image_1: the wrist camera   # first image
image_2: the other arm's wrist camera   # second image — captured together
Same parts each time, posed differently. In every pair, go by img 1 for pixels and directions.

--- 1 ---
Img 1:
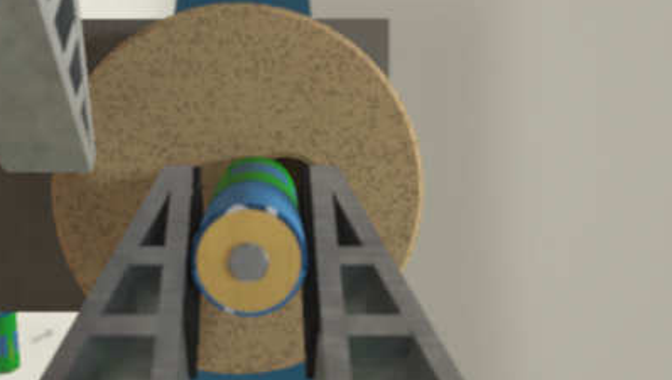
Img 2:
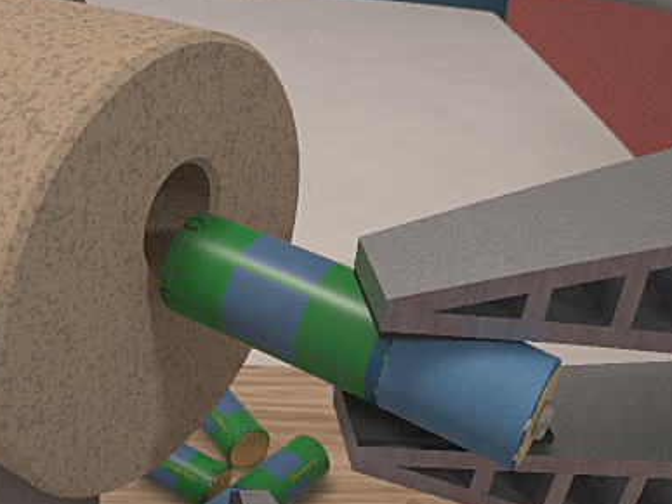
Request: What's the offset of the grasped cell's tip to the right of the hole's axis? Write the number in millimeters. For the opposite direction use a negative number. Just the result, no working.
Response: -5
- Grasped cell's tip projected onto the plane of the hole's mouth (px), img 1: (255, 194)

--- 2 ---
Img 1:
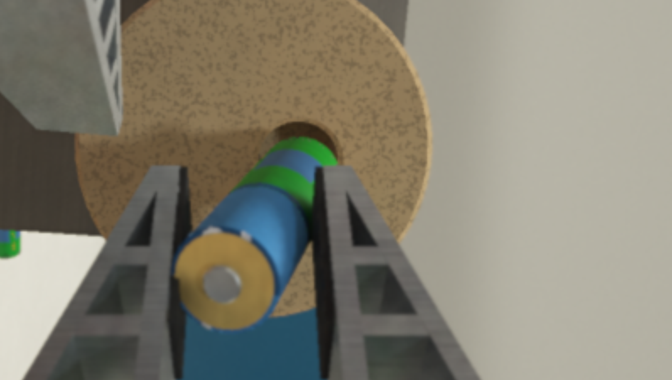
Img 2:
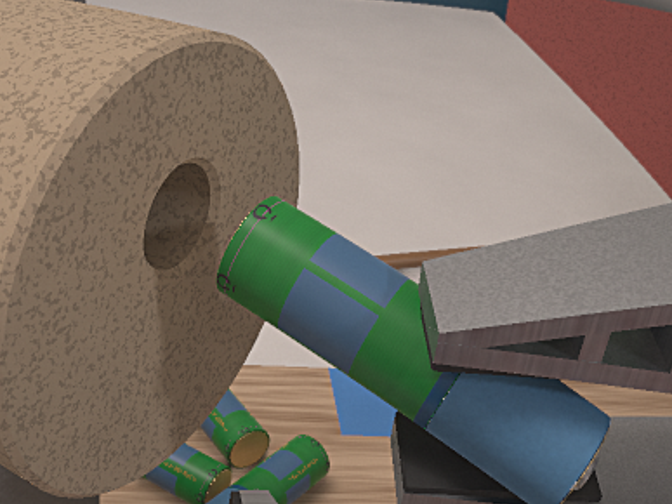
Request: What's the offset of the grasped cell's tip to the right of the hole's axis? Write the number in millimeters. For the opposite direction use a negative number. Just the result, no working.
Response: 0
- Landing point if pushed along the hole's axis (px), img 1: (298, 162)

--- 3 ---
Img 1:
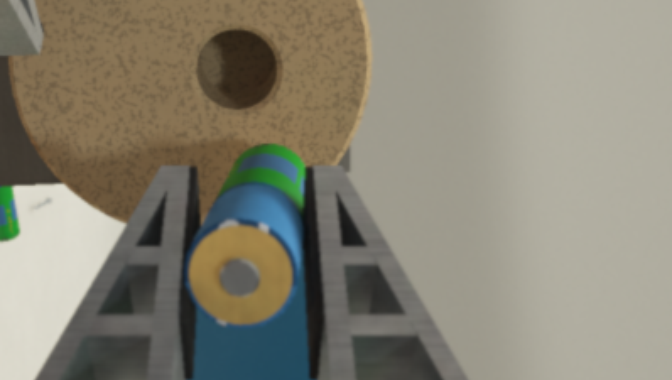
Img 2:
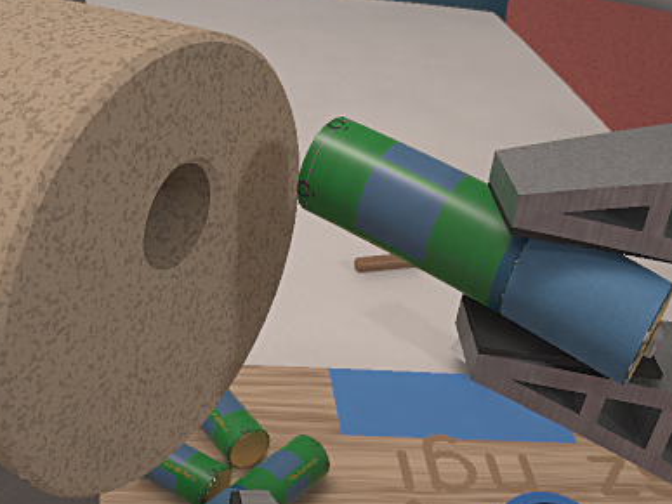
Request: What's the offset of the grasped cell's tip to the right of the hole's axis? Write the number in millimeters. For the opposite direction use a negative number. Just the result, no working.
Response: 6
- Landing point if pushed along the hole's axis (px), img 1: (268, 167)

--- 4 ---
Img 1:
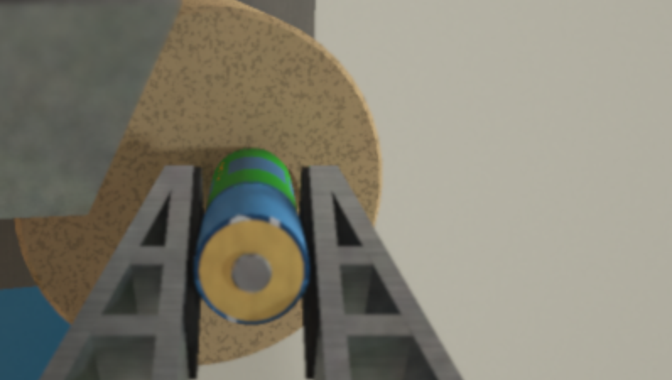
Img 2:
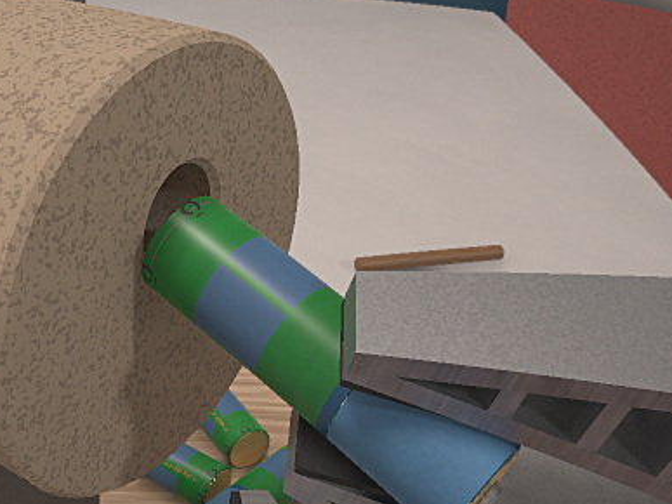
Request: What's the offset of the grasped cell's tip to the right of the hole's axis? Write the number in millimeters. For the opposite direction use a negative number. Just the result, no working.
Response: -1
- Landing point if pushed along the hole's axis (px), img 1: (248, 183)

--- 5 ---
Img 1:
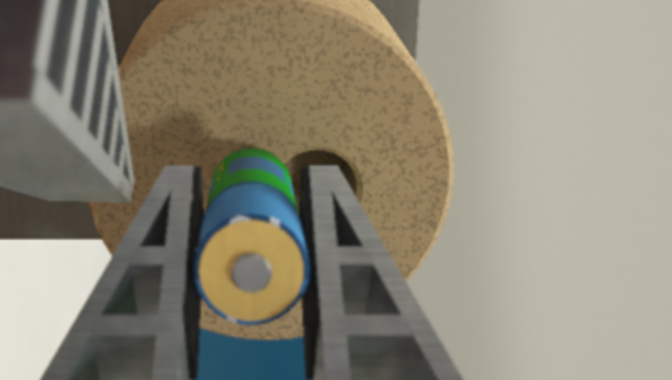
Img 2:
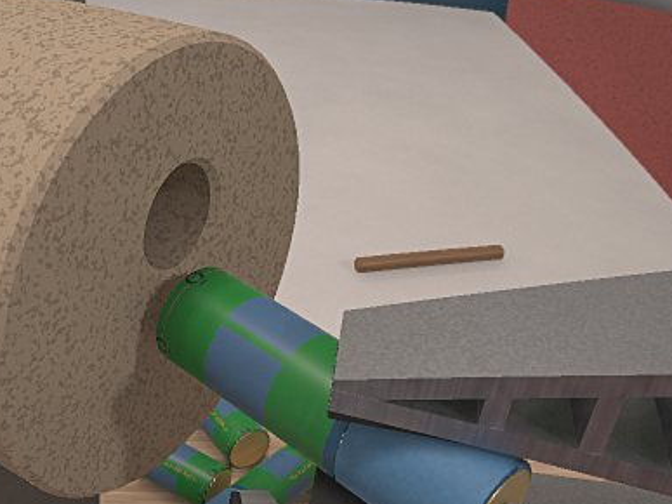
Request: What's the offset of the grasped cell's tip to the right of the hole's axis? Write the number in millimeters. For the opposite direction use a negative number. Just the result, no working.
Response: -12
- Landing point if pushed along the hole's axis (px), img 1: (251, 177)
